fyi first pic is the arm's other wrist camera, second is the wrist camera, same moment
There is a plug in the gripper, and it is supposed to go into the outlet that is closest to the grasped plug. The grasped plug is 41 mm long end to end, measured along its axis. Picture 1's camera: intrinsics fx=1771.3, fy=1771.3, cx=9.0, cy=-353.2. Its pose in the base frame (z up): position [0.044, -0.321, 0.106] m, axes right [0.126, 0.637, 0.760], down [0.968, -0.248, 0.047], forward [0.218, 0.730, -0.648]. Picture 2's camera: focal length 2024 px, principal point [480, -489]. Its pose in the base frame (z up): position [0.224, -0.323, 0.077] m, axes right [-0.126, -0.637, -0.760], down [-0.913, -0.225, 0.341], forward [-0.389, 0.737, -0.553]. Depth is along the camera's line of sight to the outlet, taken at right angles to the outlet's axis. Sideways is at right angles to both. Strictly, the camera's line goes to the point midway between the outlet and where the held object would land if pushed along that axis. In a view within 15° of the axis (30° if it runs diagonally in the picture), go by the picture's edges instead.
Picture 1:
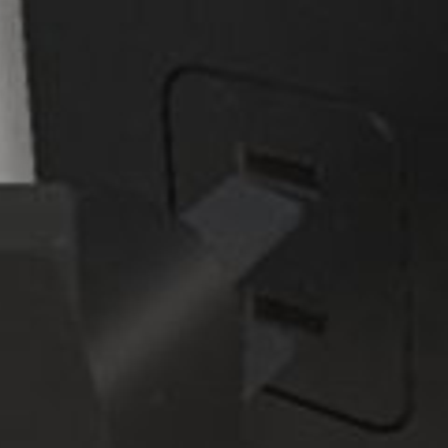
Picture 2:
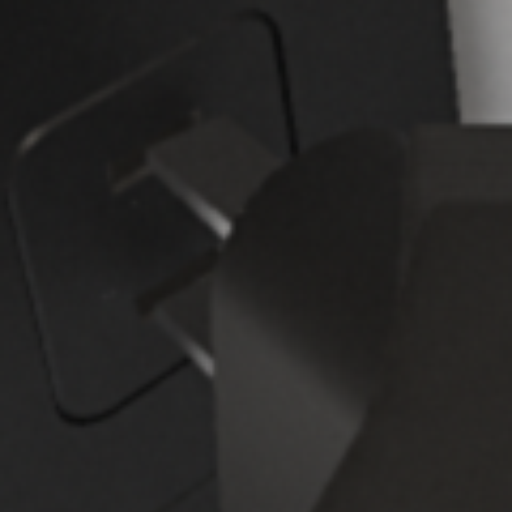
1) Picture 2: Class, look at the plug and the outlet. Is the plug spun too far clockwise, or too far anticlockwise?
clockwise
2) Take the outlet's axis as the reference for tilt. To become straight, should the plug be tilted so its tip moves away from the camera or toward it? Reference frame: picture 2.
It should be tilted so its tip moves toward the camera.
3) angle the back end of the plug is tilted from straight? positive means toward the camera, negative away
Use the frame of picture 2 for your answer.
+3°
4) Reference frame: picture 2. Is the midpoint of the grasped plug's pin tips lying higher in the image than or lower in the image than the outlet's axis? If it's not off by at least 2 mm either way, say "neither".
neither
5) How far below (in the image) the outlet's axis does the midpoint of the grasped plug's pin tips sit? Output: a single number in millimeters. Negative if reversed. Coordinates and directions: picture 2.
-1
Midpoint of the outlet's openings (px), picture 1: [282, 245]
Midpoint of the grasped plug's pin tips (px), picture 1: [265, 262]
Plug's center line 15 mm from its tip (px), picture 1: [158, 362]
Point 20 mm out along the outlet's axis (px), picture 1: [135, 363]
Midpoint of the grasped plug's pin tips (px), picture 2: [187, 214]
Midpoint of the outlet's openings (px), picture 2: [169, 219]
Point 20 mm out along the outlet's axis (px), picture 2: [337, 387]
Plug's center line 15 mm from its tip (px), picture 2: [310, 328]
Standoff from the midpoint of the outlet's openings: 2 mm
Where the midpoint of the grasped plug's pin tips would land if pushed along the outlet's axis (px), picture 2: [175, 203]
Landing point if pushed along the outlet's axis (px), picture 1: [275, 254]
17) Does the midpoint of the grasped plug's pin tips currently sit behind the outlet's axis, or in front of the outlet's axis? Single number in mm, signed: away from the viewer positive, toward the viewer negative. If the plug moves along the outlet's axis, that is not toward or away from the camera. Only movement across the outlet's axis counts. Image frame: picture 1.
+1
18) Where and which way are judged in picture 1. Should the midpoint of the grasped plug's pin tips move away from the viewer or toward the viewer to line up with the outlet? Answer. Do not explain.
Toward
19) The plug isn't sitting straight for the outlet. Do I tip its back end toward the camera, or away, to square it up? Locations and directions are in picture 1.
Toward
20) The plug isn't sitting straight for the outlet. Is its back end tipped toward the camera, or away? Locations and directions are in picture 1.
Away
